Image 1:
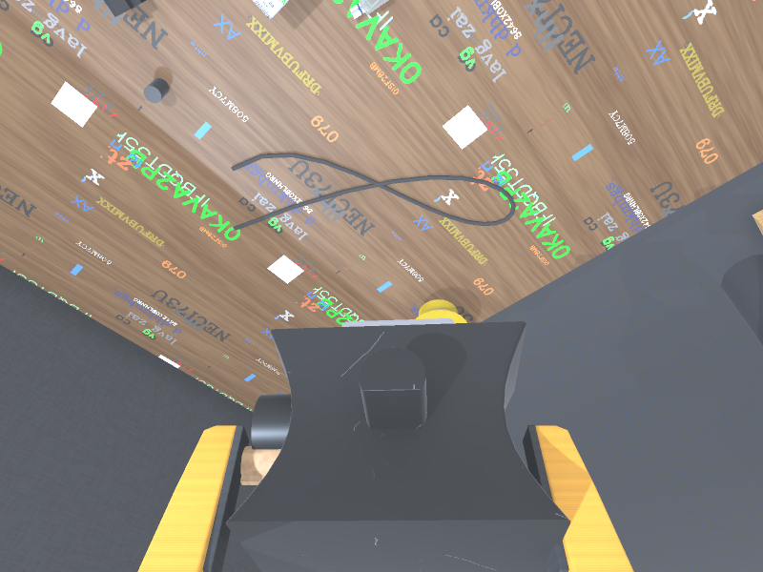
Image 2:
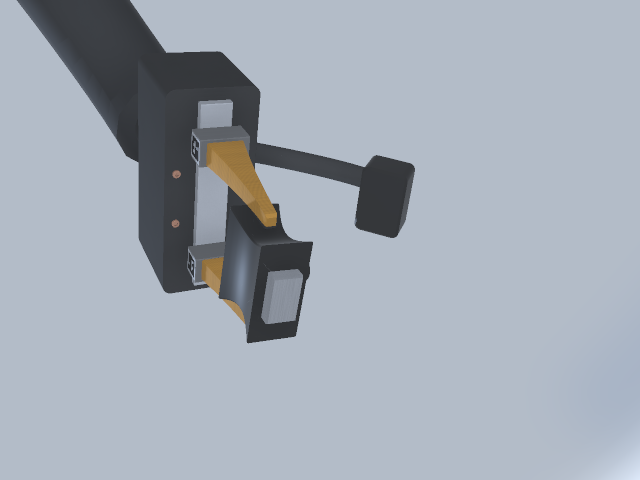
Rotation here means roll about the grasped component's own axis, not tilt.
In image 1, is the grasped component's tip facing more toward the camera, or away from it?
Away

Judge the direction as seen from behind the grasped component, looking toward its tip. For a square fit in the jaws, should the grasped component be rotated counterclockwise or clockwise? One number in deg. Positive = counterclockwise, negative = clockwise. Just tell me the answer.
-4

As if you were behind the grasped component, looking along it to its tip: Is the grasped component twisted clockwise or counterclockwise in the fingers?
Counterclockwise
